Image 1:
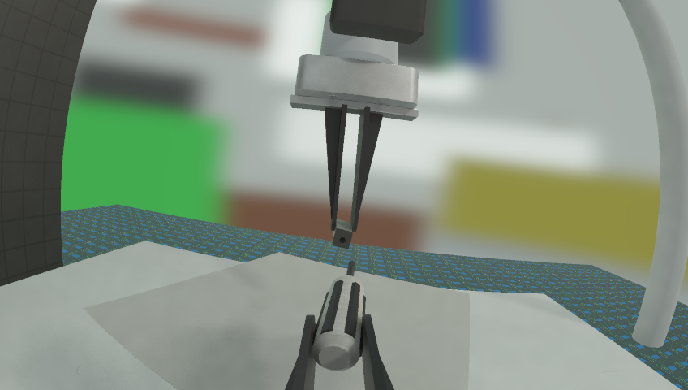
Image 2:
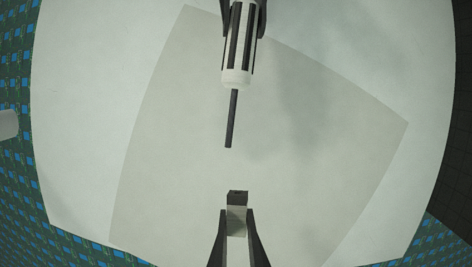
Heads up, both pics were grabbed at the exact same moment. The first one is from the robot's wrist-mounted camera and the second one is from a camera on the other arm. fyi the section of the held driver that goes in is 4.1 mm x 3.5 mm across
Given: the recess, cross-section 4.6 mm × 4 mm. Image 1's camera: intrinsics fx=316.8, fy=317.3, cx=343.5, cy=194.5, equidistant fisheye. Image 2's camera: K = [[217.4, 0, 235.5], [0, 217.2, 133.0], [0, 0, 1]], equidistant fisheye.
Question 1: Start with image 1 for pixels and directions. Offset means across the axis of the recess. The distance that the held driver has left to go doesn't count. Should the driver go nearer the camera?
Yes
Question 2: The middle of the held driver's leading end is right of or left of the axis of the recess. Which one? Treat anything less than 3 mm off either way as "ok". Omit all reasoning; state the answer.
Right
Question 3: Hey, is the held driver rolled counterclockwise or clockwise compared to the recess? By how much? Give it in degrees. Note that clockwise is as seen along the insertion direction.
Can't tell exactly from this view: somewhere between 17° clockwise and 25° counterclockwise. I'd look again from closer, or from another side.
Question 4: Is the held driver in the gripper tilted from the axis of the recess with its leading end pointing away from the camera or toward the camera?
Away
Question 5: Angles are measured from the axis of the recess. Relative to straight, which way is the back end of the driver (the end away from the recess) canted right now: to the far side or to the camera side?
Camera side
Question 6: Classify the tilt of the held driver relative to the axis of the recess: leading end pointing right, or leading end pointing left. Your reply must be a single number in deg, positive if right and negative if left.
6
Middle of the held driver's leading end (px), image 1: [352, 263]
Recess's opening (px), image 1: [342, 240]
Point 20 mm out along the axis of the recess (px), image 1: [342, 251]
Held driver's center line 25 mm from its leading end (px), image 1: [349, 280]
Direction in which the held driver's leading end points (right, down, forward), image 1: [0.09, -0.16, 0.98]
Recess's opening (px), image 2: [237, 192]
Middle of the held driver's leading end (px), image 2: [227, 147]
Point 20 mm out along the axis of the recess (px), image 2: [238, 159]
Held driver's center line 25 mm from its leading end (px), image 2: [233, 104]
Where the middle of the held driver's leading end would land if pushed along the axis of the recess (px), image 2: [227, 190]
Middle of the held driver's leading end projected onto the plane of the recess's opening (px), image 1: [350, 246]
